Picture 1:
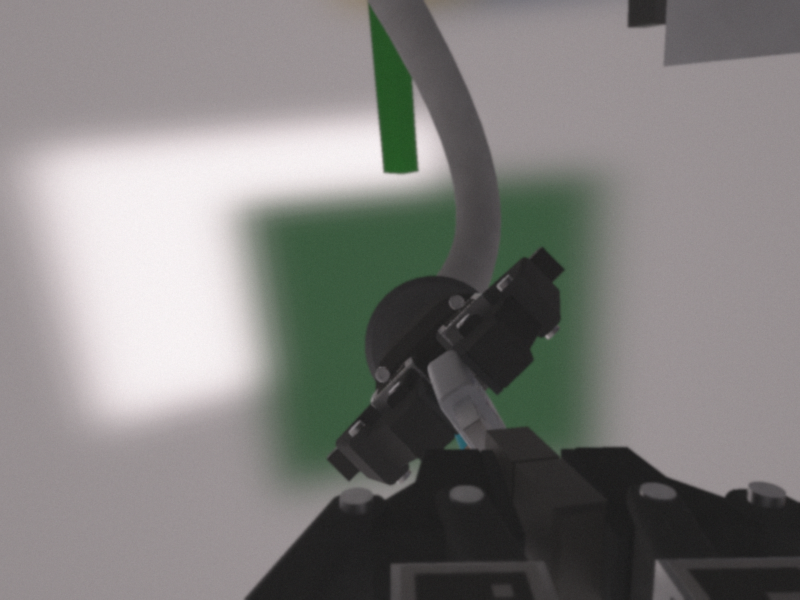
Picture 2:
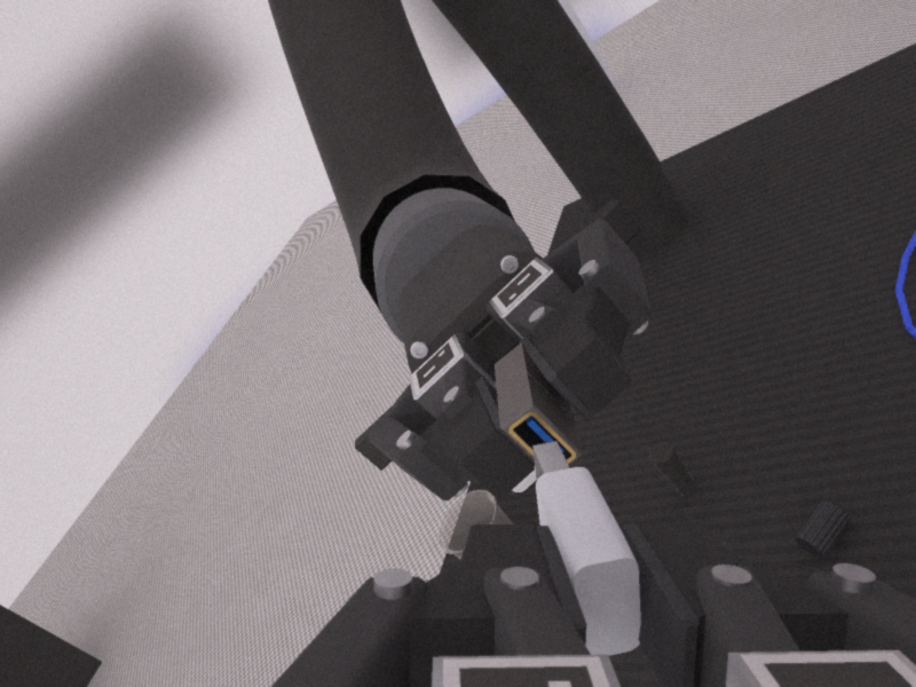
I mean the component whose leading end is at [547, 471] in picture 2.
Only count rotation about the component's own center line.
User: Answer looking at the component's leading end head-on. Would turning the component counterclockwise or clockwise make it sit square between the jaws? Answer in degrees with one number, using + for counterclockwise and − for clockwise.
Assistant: 9
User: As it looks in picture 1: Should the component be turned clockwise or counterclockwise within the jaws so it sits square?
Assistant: Counterclockwise
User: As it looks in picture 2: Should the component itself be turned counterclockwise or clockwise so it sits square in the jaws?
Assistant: Clockwise
